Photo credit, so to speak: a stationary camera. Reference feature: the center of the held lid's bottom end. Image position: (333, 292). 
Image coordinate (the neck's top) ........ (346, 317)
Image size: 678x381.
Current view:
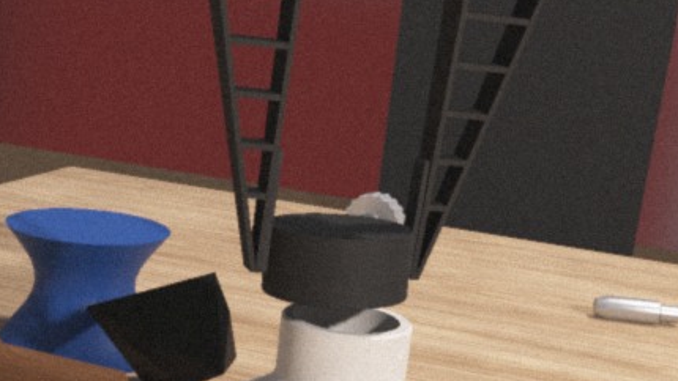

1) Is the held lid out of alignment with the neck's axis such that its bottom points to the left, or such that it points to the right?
Right
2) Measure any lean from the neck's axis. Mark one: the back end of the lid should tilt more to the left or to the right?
right
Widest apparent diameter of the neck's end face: 126 px
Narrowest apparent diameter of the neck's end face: 33 px
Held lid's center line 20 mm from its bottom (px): (338, 231)
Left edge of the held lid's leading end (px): (261, 286)
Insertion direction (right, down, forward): [-0.10, 0.95, 0.29]
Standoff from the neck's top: 8.3 mm
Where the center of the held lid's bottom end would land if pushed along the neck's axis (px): (330, 316)
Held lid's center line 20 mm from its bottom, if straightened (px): (341, 231)
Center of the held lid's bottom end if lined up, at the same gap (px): (350, 292)
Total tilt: 3°
